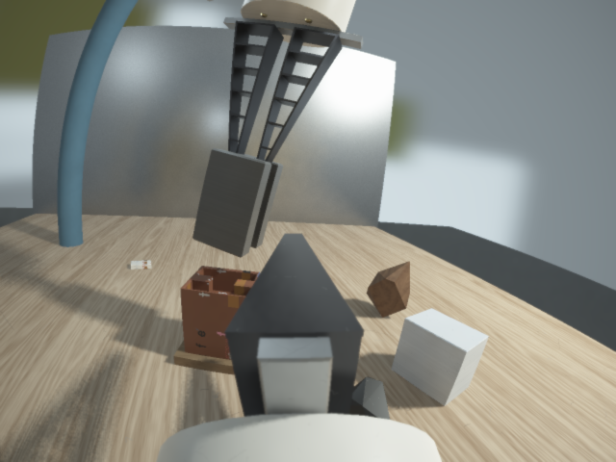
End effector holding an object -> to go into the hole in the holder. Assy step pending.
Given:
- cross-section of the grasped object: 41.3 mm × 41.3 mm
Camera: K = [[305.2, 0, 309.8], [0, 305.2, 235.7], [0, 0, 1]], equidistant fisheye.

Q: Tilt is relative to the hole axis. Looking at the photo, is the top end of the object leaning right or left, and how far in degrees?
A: Right, 9.8°
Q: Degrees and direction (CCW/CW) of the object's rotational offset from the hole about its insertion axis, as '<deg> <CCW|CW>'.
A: 12.6 CW
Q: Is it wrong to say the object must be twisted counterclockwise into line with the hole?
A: No
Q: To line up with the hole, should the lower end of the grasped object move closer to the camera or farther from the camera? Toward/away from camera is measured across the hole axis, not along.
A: closer
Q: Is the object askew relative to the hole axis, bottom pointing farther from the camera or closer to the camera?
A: farther
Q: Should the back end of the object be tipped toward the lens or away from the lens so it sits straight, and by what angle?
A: Away from the lens, 3.9°
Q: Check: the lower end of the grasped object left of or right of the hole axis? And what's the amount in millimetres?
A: 4 mm right
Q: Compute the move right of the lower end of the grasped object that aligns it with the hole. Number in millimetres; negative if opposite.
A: -4
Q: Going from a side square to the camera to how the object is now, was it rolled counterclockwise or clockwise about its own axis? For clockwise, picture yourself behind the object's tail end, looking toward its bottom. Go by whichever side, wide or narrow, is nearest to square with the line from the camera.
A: clockwise
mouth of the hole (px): (223, 279)
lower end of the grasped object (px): (228, 242)
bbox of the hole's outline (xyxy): [186, 266, 256, 295]
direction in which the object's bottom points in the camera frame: [-0.28, 0.93, 0.24]
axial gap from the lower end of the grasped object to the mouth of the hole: 25 mm
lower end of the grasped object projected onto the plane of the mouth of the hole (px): (227, 273)
